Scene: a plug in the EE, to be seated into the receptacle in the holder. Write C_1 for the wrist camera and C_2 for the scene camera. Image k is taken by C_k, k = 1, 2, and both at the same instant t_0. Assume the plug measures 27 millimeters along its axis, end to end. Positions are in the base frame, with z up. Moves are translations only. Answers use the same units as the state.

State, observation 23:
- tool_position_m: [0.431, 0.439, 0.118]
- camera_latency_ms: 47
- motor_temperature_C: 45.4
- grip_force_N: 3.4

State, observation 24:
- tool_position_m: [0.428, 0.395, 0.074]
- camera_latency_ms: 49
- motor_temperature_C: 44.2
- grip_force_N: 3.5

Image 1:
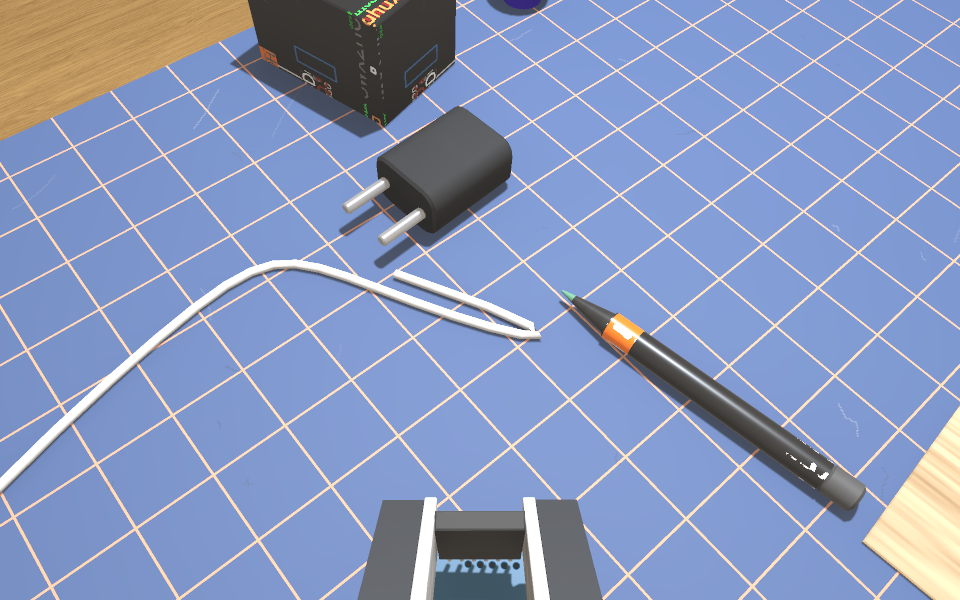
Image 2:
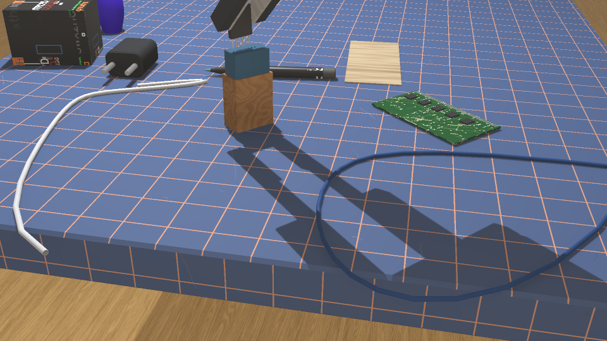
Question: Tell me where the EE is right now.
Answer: [0.428, 0.395, 0.074]
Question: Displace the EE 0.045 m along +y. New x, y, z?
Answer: [0.428, 0.440, 0.074]
